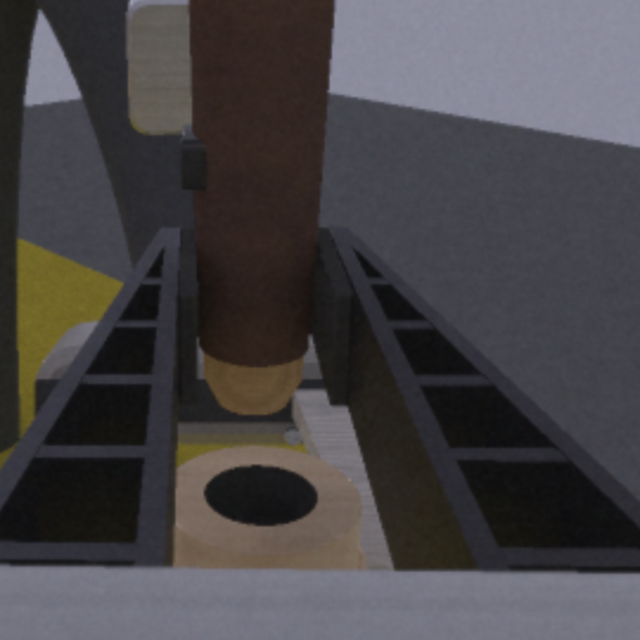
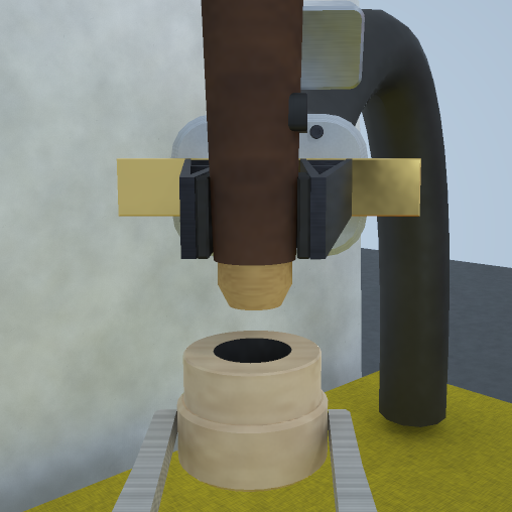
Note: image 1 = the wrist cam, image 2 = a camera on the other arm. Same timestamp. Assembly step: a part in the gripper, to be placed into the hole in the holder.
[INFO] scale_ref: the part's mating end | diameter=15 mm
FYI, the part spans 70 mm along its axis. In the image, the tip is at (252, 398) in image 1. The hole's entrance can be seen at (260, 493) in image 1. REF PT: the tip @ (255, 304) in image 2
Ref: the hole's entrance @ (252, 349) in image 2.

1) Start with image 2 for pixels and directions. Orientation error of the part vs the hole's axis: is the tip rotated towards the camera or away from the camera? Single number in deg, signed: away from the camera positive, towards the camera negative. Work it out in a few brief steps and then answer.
Tip at (255, 304)
50 mm back along its center line: (252, 51)
If it were straight, that would be at (253, 50)
The difference has a component of 0.8 px away from the camera
At about 0.82 px/mm, that's 0.8 / 0.82 = 1.0 mm
Its rear end leans asin(1.0 / 50) = 1° that way, so its tip points towards the camera
Answer: -1

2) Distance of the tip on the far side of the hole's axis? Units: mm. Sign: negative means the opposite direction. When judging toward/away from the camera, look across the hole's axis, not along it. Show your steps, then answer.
Image 2: tip at (255, 304), hole at (252, 349)
Image 1: tip at (252, 398), hole at (260, 493)
Let g be the gap along the axis, d the offset away from image 2's camera, and s the offset to the right in image 2
s ≈ 0.6 mm
In image 2 it looks 9.1 mm out along the axis: 0.95 g + 0.31 d = 9.1
In image 1 it looks 14.2 mm out along the axis: 0.85 g - 0.52 d - 0.07 s = 14.2
Solving: g = 12.1 mm, d = -7.7 mm
Answer: -7.7
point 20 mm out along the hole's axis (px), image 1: (263, 372)
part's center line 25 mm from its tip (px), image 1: (255, 244)
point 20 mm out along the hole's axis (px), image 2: (252, 259)
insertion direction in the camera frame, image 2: [0.00, 0.99, 0.13]
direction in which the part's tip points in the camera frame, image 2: [0.00, 0.99, 0.11]
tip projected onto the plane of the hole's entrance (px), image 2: (255, 361)
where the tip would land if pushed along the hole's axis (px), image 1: (251, 467)

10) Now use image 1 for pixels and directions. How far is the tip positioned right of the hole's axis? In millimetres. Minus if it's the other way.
-1.5

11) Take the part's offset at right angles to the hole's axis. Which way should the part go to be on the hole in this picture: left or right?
right
